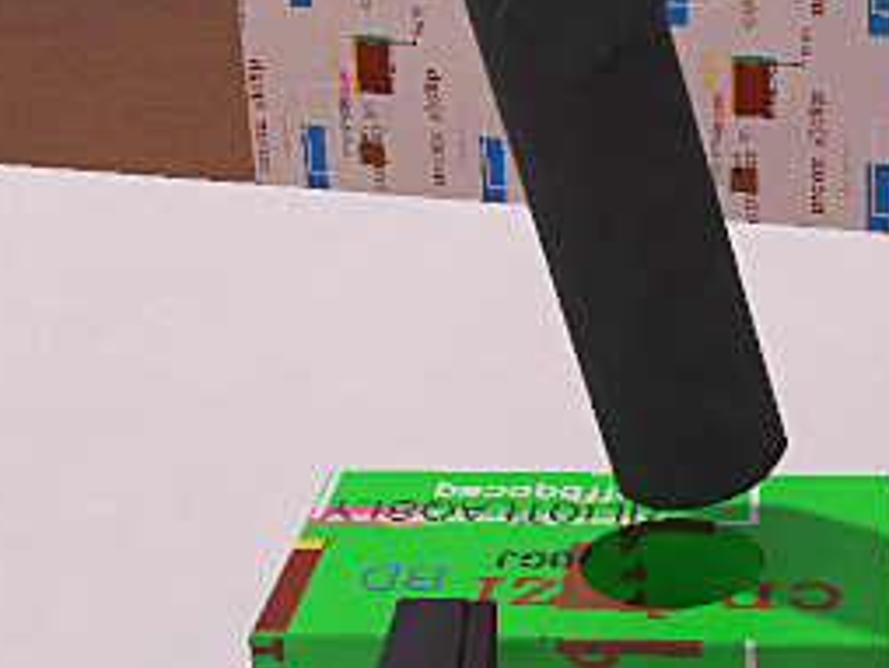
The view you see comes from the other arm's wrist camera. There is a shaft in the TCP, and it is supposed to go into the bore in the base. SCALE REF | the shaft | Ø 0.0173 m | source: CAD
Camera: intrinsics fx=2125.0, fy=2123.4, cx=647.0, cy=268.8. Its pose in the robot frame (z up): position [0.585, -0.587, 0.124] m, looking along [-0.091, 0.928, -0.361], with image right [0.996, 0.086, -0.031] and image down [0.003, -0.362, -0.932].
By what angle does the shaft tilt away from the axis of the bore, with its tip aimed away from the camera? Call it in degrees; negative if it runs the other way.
-2
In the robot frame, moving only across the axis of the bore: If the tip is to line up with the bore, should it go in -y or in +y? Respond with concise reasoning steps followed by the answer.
Move right ≈ -3.5 mm, along [1.00, 0.08, 0.00]
Move away from the camera ≈ -5.5 mm, along [-0.08, 1.00, 0.00]
y: -3.5 × 0.08 + -5.5 × 1.0 = -5.8 mm
Answer: -y
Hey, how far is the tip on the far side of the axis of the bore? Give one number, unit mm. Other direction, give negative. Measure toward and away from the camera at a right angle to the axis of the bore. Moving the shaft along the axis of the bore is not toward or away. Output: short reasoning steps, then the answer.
Tip at [705, 474], bore at [672, 561]
Gap along the axis ≈ 6.6 mm
Pushed straight in, it lands at [706, 533]
Its miss has a component of 27.2 px away from the camera
Scale that way ≈ 4.92 px/mm
Offset = 27.2 / 4.92 = 5.5 mm
Answer: 5.5
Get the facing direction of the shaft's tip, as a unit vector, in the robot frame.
[0.24, -0.01, -0.97]
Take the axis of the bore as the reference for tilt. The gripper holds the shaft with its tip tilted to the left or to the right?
The tip is tilted to the right.
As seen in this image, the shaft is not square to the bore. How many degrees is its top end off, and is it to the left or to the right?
14 degrees, to the left
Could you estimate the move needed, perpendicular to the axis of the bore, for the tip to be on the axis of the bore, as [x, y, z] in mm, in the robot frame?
[-3.0, -5.8, 0.0]
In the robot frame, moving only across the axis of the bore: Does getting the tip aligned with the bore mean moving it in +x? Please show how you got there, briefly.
Move right ≈ -3.5 mm, along [1.00, 0.08, 0.00]
Move away from the camera ≈ -5.5 mm, along [-0.08, 1.00, 0.00]
x: -3.5 × 1.0 + -5.5 × -0.08 = -3.1 mm
Answer: No
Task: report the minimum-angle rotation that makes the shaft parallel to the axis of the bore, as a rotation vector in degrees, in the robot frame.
[0, 14, 0]
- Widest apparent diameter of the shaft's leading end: 148 px
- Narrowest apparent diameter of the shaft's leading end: 62 px
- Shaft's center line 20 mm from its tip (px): [650, 290]
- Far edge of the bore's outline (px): [671, 518]
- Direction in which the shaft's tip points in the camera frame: [0.27, 0.91, 0.32]
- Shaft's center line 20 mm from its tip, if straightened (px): [701, 285]
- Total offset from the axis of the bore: 6.5 mm
